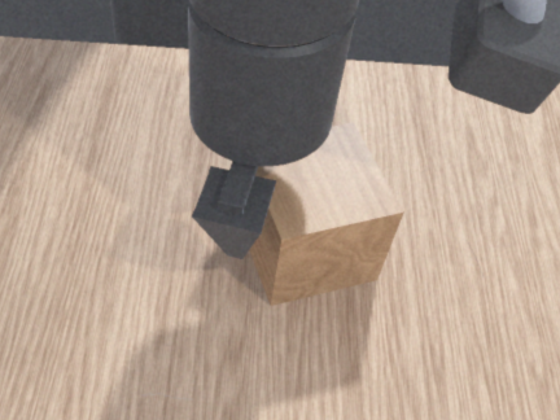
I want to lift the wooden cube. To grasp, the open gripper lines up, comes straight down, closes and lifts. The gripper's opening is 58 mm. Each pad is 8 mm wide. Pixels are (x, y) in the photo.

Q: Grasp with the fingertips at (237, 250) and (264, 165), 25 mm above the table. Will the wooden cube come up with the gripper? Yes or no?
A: No
